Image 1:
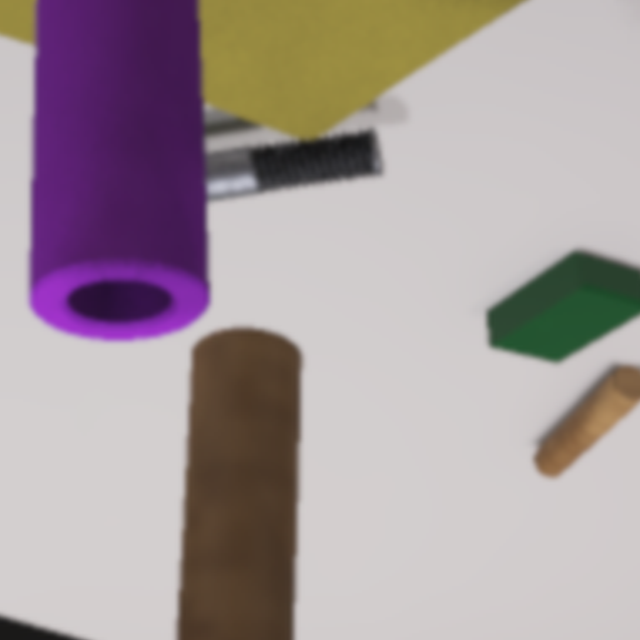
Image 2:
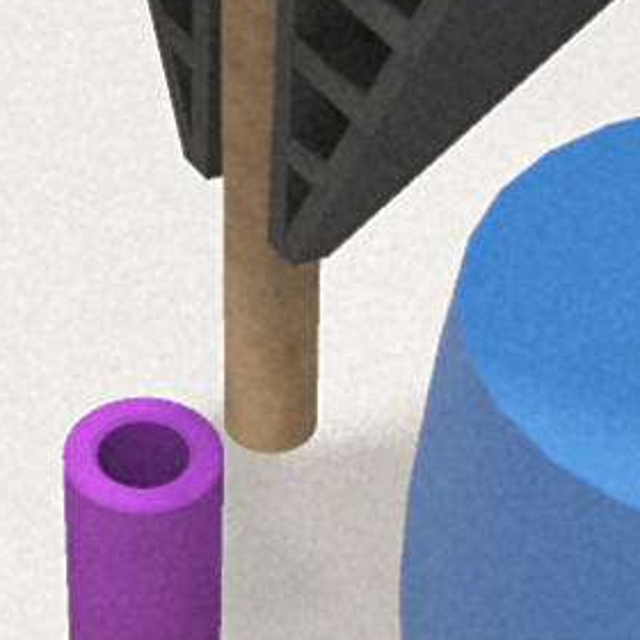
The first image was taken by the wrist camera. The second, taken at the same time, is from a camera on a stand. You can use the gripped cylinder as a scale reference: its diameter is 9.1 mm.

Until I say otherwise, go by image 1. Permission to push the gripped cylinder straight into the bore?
No. Tilt the gripped cylinder's rear end 4° to the right, pivoting on its tip. Shift the gripped cylinder 10.8 mm to the left and 7.7 mm away from the viewer. Then push it straight in.
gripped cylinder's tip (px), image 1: (247, 349)
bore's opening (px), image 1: (119, 305)
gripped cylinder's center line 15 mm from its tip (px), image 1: (240, 520)
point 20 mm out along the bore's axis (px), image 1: (120, 516)
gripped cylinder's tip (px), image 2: (270, 425)
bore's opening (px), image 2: (143, 451)
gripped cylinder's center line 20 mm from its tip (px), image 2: (271, 265)
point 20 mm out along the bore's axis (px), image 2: (142, 305)
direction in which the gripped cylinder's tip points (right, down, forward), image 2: [0.01, 0.75, 0.66]
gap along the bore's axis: 8.1 mm
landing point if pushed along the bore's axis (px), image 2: (268, 482)
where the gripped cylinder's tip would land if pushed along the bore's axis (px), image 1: (243, 264)
